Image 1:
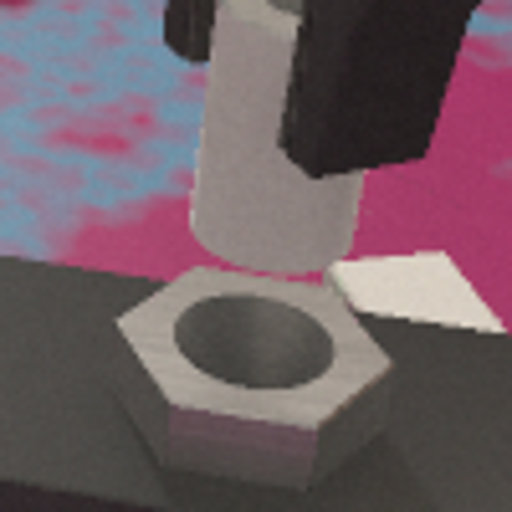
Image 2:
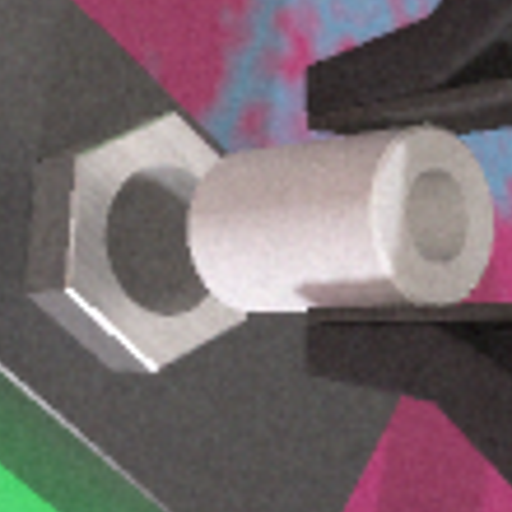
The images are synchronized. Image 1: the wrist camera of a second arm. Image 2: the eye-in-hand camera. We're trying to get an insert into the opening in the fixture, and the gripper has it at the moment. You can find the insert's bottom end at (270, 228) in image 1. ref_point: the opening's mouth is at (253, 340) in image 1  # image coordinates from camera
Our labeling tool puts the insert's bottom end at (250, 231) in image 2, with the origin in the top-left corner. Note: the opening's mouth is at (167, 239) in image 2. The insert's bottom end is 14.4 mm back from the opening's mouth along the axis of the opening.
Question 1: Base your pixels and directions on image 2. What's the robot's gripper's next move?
It's lined up and straight, so push it straight in.
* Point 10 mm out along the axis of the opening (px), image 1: (265, 263)
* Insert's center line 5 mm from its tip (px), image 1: (276, 187)
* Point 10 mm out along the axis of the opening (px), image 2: (223, 234)
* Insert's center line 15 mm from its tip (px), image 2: (349, 223)
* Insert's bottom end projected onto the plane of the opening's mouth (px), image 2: (168, 239)
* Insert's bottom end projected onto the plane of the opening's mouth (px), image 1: (253, 340)
